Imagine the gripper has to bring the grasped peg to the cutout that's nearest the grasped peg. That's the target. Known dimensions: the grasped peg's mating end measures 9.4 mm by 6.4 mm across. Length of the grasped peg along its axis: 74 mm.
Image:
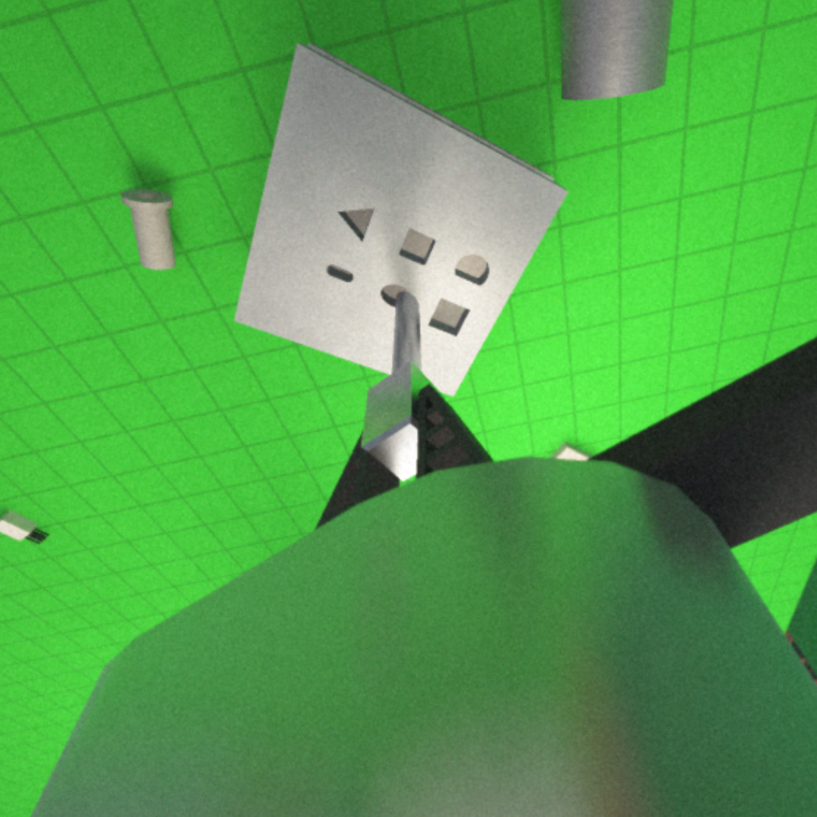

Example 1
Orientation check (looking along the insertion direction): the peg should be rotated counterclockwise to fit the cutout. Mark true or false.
True
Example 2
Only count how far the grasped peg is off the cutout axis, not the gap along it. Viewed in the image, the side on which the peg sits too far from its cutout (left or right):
Right
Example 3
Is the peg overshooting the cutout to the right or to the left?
right
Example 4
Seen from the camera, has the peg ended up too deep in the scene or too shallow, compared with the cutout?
Too deep
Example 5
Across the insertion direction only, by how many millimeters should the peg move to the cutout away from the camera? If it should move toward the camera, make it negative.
-1.4 mm
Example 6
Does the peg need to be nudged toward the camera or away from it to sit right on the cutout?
Toward it
